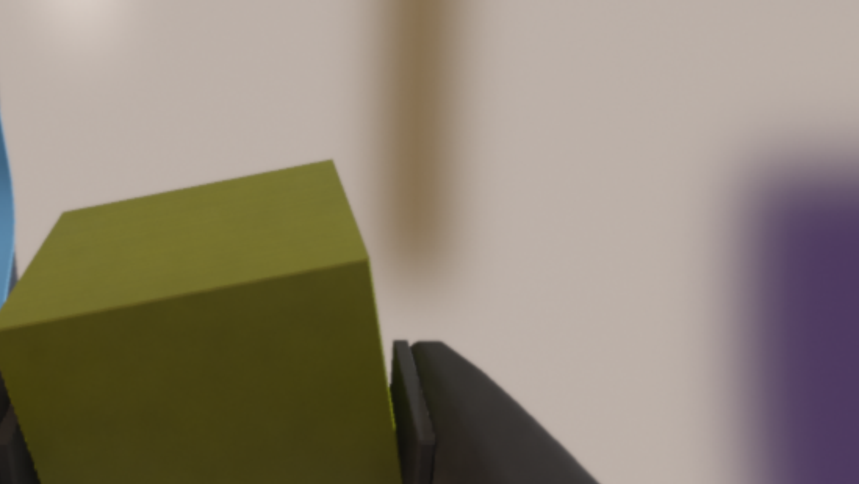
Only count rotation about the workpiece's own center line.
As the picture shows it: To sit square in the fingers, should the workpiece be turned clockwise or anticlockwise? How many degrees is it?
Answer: 11° clockwise
